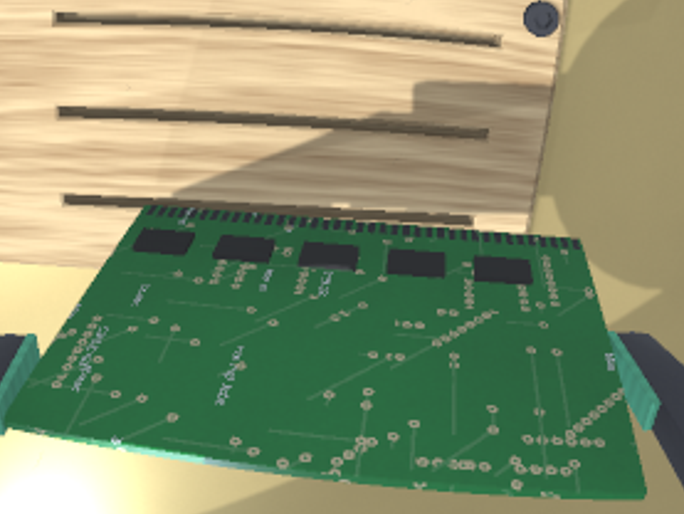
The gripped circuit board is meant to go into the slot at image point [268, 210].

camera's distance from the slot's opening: 13.8 cm

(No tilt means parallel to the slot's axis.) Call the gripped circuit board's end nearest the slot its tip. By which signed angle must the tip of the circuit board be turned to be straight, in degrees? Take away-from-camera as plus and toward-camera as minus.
+5.2°

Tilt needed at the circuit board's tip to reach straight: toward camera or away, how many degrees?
Away, 5.2°
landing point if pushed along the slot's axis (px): (354, 203)
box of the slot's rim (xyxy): [69, 195, 469, 226]

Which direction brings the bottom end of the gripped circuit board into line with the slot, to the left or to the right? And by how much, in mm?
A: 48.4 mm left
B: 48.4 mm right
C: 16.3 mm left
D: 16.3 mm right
C
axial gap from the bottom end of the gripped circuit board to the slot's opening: 9.3 mm

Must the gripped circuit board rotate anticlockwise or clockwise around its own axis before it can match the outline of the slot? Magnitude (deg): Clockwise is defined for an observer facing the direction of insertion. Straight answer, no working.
clockwise, 3.3 degrees

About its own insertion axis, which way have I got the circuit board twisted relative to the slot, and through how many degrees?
Counterclockwise, through 3.3 degrees.
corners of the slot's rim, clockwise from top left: (69, 195), (469, 216), (467, 226), (69, 205)
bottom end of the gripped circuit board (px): (358, 224)

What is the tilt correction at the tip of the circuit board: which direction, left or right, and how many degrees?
Left, 10.1°

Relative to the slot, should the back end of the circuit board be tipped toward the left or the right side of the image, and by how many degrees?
Toward the right side, 10.1 degrees
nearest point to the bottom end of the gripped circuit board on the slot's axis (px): (266, 231)
